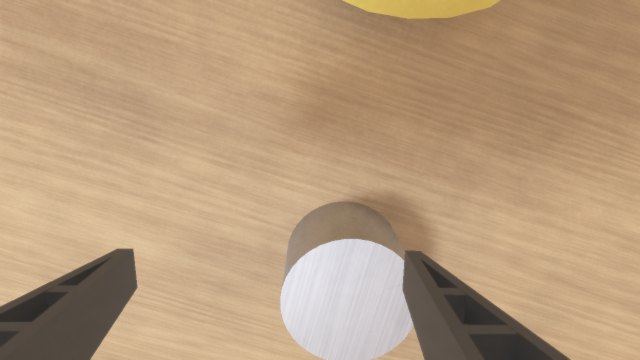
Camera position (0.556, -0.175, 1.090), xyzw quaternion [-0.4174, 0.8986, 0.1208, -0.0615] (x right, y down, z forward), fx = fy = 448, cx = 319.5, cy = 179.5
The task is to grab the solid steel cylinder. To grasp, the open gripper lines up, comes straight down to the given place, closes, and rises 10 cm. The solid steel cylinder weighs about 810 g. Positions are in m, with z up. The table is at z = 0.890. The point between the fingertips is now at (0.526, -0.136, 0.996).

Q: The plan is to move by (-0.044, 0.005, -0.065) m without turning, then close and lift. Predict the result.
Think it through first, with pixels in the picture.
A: Open fingertips: (272, 277) and (429, 278)
Their height above the table: 0.041 m
Way in: clear.
The fingers overlap it by 0.004 m from their tips.
Width at the pads: 0.053 m
Once gripped, the pads press on it about 10° from head-on.
Weight: about 810 g
Center of mass: (346, 276), 0.009 m horizontally from the middle of where it's gripped
The pads can hold that.
Answer: It's held firmly, and lifts cleanly.

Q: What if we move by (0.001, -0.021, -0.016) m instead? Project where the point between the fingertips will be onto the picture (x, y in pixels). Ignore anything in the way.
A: (334, 188)

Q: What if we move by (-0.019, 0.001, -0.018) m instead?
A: (318, 287)

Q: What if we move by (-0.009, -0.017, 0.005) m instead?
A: (353, 260)
